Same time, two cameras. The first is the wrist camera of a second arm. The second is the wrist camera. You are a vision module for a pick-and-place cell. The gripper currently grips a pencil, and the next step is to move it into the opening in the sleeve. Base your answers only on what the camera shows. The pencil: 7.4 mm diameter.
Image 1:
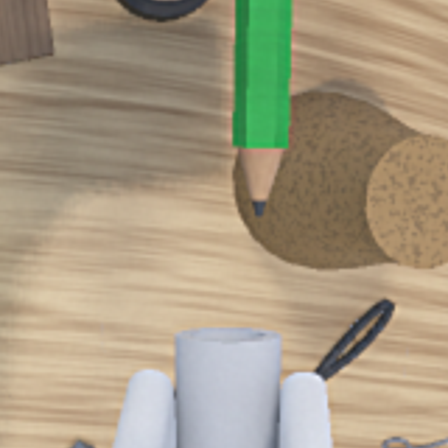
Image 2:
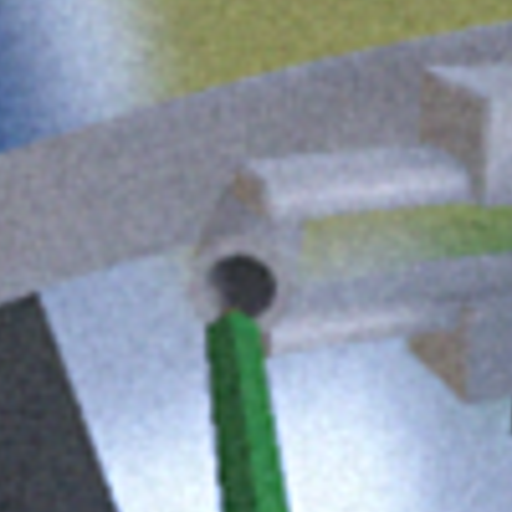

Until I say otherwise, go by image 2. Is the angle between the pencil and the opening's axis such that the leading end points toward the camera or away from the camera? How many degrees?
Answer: away, 2.8 degrees
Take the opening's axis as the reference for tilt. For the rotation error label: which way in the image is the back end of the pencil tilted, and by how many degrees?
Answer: Right, 8.4°
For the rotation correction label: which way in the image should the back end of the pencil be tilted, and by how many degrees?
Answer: Left, 8.4°
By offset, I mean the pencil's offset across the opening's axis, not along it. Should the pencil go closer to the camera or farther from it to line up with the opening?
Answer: Farther
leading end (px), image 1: (258, 217)
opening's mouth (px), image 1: (228, 334)
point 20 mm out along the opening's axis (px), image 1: (229, 190)
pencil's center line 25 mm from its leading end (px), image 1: (263, 34)
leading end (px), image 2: (228, 307)
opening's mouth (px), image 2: (239, 288)
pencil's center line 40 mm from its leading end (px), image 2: (247, 461)
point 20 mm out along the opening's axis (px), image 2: (223, 348)
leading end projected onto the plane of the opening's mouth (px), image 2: (241, 261)
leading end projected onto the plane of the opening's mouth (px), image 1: (256, 334)
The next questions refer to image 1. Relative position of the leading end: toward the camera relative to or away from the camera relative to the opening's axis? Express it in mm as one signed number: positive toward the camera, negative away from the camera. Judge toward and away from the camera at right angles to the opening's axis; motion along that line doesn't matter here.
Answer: 0.4
